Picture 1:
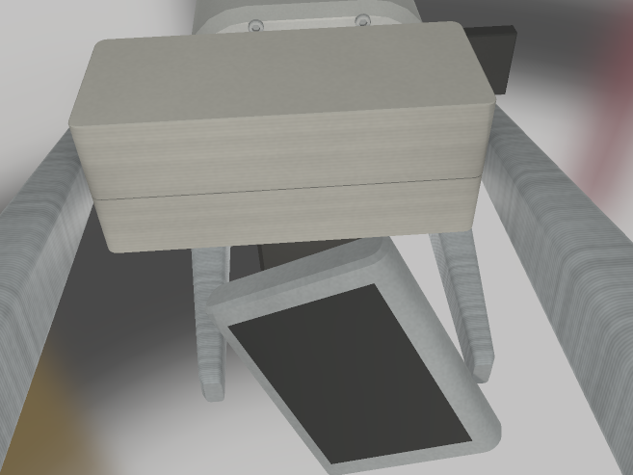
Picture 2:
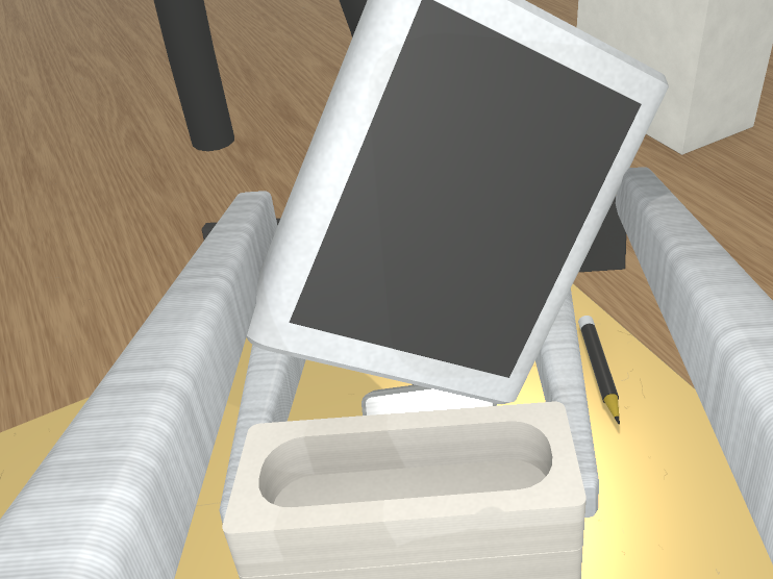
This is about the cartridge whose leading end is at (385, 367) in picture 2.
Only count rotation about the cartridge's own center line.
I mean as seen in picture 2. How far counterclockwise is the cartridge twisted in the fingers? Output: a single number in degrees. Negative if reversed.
+19
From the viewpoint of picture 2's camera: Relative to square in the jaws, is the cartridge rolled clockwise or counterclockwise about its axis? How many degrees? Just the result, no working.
19 deg counterclockwise
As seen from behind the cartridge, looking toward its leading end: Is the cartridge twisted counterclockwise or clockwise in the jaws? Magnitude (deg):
19 deg counterclockwise
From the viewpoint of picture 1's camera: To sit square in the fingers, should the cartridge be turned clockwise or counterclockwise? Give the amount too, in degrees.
19 deg counterclockwise
